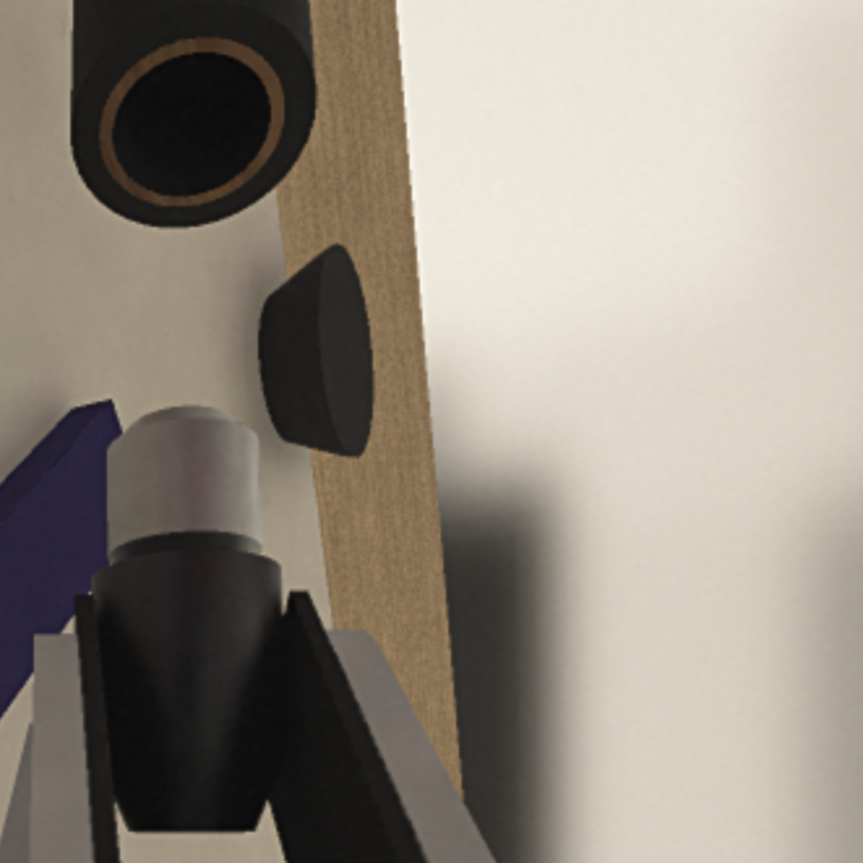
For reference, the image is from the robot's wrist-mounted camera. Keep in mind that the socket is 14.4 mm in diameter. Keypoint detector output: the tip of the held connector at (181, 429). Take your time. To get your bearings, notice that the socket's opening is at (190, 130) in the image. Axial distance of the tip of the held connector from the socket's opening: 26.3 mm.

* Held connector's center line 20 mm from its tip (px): (186, 641)
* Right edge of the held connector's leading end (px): (234, 424)
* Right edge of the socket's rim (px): (270, 117)
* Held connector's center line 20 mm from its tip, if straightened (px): (185, 629)
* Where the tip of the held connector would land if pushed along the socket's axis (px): (176, 204)

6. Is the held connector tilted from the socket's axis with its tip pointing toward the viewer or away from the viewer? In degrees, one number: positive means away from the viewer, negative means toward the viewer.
-11

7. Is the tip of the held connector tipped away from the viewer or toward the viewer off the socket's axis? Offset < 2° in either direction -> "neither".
Toward

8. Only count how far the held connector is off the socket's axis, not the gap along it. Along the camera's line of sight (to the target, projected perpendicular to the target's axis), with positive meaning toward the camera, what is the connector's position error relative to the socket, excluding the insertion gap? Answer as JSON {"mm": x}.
{"mm": -8.0}
